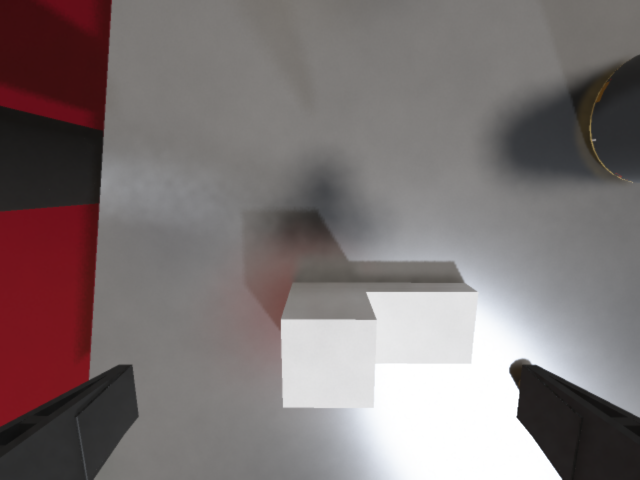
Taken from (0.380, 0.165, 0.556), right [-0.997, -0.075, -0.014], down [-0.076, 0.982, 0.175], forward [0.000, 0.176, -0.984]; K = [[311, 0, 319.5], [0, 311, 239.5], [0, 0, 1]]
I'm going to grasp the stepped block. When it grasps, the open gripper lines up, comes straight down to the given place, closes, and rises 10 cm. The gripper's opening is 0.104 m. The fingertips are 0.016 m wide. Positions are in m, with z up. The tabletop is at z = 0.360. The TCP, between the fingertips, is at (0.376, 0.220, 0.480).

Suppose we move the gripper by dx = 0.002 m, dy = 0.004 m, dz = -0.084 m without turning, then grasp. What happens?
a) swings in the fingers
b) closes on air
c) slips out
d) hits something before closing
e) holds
e

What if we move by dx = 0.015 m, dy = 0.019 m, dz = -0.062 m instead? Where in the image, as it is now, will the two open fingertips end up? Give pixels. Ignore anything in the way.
(183, 339) and (399, 339)

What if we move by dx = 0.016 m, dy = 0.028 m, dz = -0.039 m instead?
(155, 387) and (407, 387)

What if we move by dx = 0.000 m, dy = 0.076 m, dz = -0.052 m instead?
(205, 461) and (421, 462)

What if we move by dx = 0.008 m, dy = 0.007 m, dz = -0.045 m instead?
(179, 333) and (429, 333)
